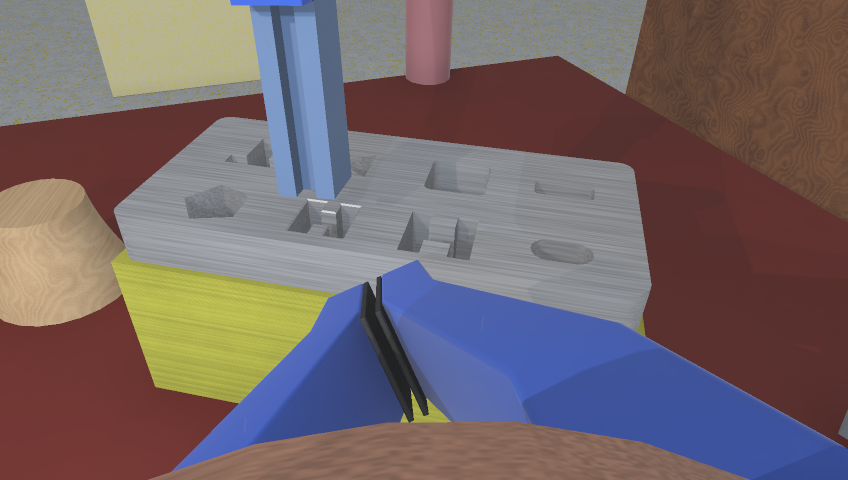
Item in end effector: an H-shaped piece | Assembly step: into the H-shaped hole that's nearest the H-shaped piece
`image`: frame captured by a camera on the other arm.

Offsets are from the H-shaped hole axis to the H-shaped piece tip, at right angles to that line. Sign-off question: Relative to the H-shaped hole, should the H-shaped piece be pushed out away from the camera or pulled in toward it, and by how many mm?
Out away from the camera, 2.5 mm
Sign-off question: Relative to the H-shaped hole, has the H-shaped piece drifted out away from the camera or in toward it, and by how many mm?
In toward the camera, 2.5 mm
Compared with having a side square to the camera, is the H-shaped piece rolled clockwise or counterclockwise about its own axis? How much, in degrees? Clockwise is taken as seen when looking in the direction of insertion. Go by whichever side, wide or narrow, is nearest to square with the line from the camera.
22° clockwise
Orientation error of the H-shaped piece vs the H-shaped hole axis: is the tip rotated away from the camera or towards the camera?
towards
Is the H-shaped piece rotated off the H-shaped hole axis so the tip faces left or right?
right
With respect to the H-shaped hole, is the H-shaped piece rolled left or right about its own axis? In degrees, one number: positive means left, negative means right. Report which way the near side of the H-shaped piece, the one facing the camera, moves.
-1
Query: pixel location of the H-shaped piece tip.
(316, 185)
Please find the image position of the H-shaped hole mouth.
(324, 217)
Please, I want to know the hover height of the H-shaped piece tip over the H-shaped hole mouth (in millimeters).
16.5
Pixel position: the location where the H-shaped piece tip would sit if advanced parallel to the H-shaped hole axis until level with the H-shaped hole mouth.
(319, 221)
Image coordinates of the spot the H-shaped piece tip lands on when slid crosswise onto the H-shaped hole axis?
(321, 182)
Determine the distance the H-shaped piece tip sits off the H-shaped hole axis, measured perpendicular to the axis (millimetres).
3.2
